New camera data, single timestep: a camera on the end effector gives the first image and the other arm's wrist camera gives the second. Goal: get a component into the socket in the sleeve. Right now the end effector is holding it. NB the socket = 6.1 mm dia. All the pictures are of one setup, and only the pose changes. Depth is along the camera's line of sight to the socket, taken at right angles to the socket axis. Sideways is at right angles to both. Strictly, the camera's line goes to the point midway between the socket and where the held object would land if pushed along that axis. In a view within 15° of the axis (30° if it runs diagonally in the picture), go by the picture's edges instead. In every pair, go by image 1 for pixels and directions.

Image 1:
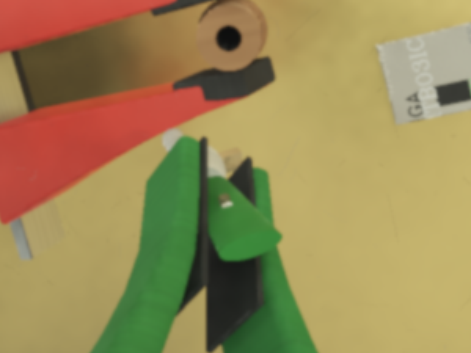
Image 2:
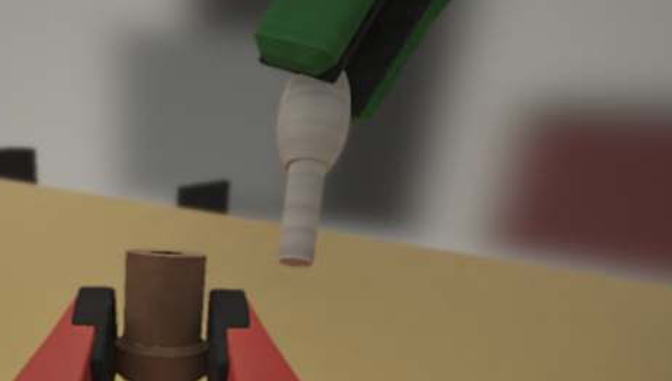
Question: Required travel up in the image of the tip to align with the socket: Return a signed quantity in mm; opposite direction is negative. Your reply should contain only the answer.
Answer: 23.9
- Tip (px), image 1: x=173, y=138
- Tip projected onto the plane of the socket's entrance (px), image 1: x=173, y=137
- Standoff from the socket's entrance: 1.0 mm

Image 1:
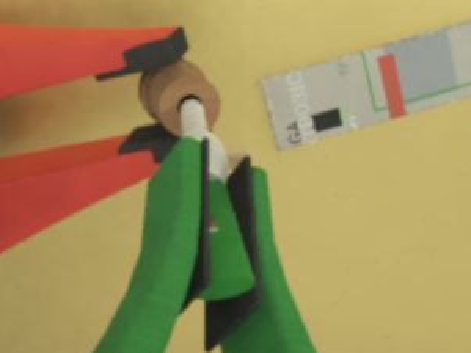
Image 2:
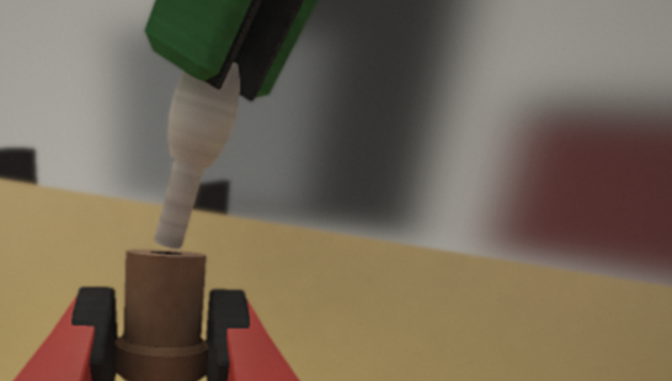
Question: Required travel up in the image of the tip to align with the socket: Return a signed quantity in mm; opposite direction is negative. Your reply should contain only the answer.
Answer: 0.3
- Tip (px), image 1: x=191, y=109
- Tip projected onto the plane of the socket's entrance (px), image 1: x=189, y=108
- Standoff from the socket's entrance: 1.7 mm

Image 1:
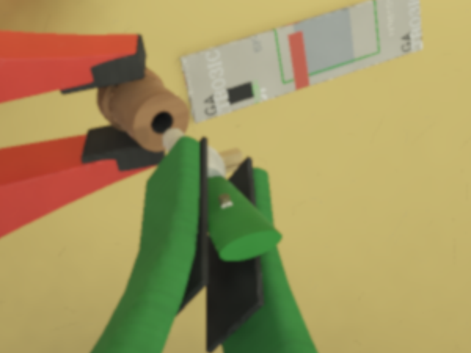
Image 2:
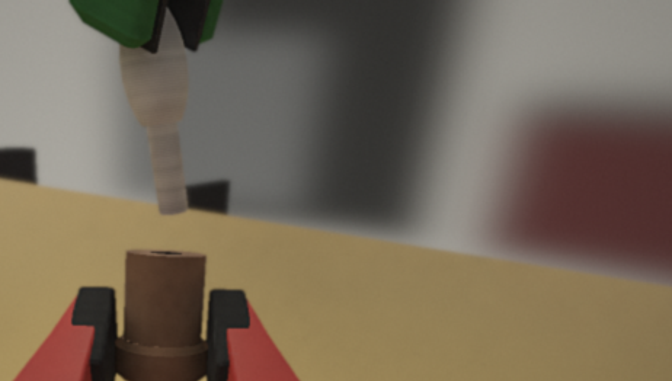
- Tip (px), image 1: x=173, y=138
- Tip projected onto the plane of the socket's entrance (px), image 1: x=159, y=127
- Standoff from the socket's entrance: 7.6 mm

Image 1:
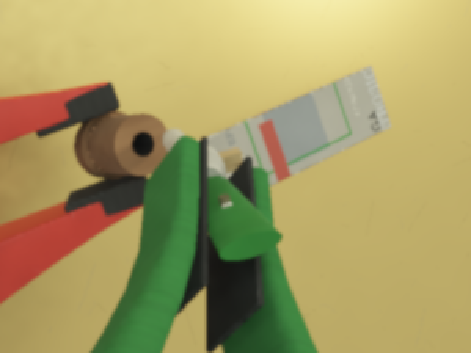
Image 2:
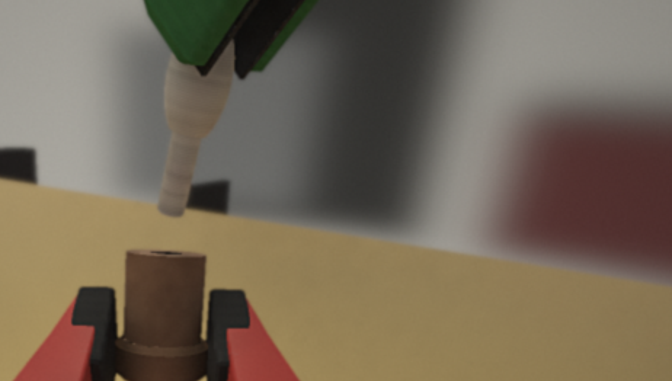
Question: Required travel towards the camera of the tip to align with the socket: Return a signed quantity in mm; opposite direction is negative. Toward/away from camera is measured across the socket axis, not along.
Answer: 4.1
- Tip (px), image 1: x=173, y=138
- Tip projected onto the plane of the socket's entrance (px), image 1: x=158, y=139
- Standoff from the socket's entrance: 7.6 mm

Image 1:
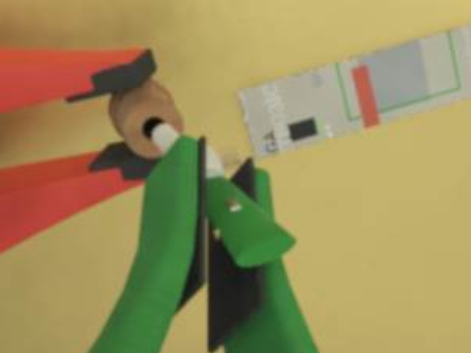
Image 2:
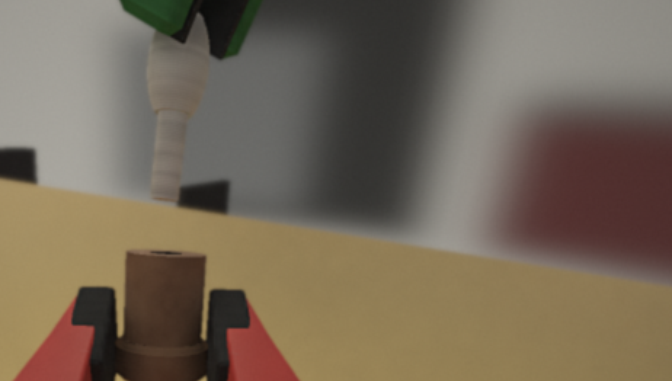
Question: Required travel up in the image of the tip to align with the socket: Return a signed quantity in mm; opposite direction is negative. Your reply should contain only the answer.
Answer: -1.0
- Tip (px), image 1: x=162, y=134
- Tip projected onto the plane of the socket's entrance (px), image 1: x=155, y=124
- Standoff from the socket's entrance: 9.7 mm
